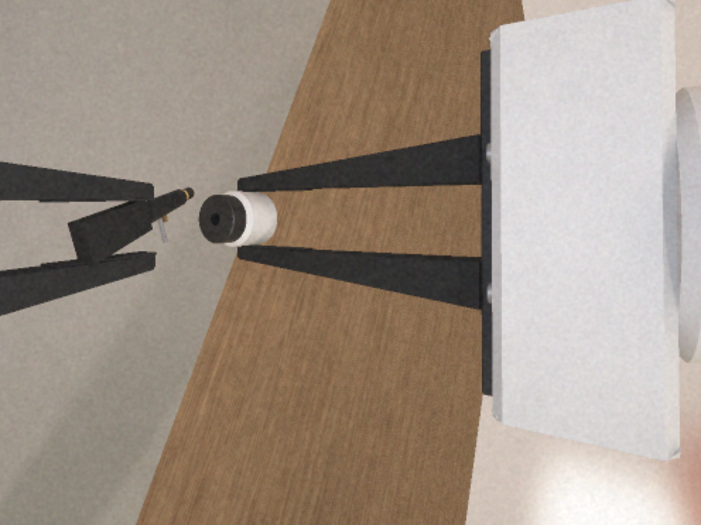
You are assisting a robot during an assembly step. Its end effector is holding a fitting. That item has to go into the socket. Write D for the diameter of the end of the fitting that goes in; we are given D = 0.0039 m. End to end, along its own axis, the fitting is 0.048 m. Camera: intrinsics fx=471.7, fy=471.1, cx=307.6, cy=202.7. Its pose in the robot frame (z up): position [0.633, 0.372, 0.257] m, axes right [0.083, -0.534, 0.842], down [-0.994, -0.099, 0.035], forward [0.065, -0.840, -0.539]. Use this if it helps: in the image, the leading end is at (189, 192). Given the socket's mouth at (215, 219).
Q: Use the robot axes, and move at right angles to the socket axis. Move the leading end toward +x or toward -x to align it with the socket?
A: -x
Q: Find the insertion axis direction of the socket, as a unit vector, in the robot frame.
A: [0.09, -1.00, 0.02]
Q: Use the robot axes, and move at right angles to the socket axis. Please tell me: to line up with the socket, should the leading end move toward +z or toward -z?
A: +z
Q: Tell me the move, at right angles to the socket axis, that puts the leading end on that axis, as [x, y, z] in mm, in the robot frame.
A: [-8.9, -0.7, 4.0]
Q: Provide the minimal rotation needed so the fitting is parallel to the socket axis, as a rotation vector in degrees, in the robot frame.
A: [-13, -1, -17]
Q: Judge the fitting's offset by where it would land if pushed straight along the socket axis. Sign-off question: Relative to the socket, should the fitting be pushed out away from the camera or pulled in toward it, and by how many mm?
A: In toward the camera, 3.8 mm
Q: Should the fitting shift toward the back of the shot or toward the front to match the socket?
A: Toward the front
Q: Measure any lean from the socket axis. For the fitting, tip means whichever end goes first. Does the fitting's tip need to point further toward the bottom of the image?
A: Yes
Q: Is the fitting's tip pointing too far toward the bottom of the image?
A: No
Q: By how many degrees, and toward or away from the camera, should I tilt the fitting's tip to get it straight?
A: 13 degrees, toward the camera.
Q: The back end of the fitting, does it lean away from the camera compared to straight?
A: No
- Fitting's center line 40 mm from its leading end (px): (103, 233)
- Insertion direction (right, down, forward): [0.55, 0.01, 0.83]
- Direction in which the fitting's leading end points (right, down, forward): [0.34, -0.29, 0.90]
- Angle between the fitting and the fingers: 20 degrees
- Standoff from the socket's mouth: 8.5 mm
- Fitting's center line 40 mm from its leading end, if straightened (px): (75, 187)
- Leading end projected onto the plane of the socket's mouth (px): (207, 193)
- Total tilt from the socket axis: 22 degrees
